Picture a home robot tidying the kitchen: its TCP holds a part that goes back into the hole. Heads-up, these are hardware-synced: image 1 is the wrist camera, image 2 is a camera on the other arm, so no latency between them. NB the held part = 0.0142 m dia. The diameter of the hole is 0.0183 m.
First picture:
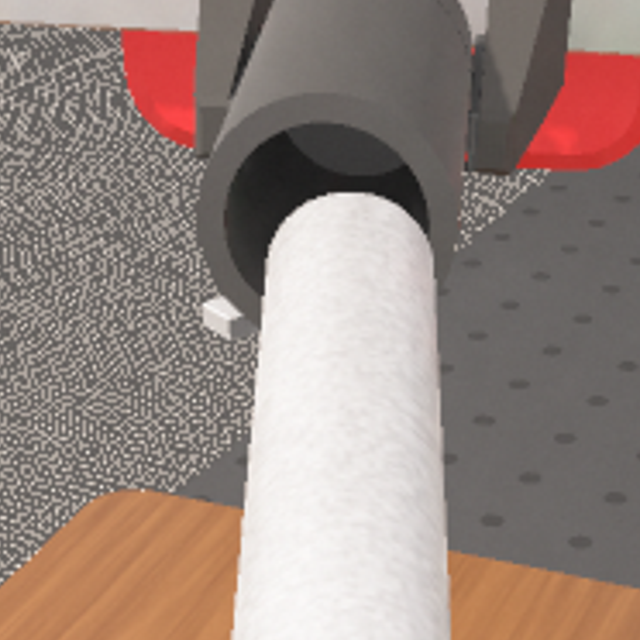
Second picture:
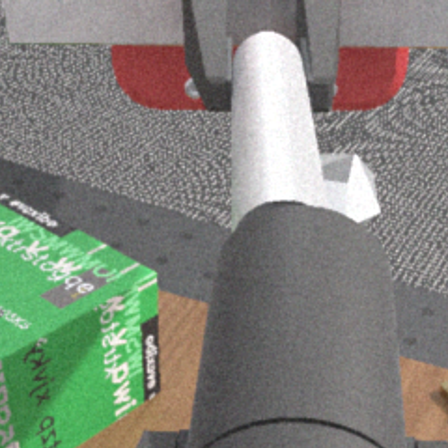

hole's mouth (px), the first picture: [326, 227]
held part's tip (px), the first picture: [350, 271]
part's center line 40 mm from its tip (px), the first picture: [343, 558]
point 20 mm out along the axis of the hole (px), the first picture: [303, 323]
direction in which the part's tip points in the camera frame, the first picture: [0.01, -0.70, 0.72]
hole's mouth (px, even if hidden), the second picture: [302, 285]
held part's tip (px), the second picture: [282, 247]
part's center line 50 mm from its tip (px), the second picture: [271, 117]
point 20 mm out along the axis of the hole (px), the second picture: [305, 207]
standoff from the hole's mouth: 9.1 mm
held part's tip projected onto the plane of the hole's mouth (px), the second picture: [280, 285]
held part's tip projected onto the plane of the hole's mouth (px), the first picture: [358, 230]
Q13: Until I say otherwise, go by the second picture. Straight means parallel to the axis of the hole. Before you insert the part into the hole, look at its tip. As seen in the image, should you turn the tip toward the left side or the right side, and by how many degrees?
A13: The left side, 4 degrees
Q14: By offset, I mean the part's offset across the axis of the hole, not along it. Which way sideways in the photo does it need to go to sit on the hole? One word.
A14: right
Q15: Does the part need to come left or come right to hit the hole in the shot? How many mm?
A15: Right, 2.9 mm
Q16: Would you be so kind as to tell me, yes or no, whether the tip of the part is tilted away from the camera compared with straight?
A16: No
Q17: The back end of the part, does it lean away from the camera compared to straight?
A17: Yes
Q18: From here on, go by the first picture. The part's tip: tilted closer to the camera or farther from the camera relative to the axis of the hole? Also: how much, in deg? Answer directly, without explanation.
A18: closer, 4°
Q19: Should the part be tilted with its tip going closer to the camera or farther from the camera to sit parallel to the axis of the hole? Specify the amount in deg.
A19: farther, 4°
